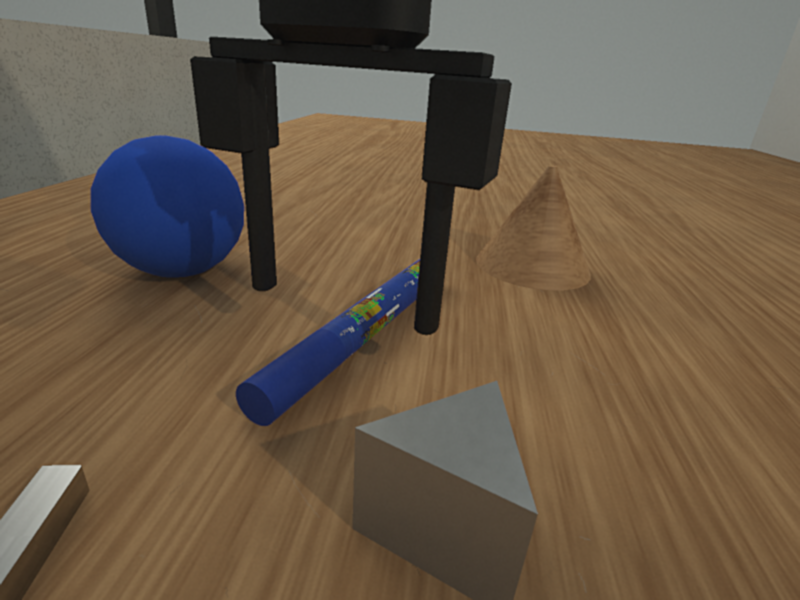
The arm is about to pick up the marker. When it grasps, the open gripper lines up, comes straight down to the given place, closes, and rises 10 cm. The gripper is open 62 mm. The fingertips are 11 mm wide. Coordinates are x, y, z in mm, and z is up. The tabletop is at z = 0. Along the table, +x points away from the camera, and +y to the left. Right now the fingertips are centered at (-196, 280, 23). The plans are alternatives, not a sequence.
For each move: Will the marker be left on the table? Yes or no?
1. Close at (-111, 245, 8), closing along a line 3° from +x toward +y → Yes
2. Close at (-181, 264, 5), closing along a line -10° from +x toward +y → Yes
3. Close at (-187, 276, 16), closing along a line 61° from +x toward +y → Yes
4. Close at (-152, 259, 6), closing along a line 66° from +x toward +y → No
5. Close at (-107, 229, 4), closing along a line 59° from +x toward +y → Yes
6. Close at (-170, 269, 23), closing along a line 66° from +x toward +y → Yes
